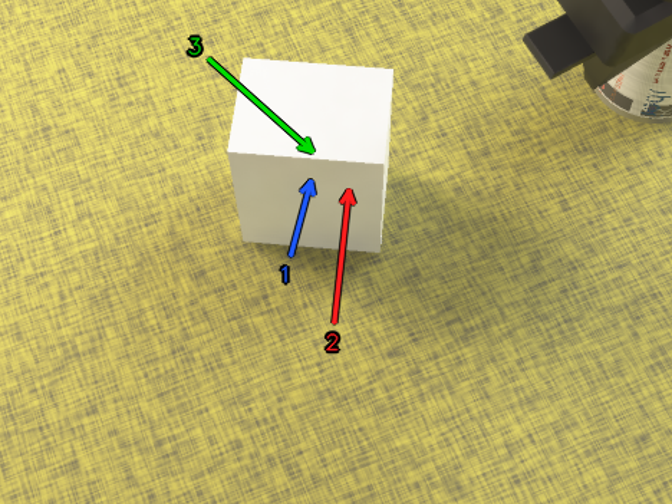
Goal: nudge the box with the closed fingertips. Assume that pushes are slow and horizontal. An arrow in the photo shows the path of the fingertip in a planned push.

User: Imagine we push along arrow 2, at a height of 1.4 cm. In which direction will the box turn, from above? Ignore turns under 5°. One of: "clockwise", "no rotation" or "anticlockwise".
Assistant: anticlockwise
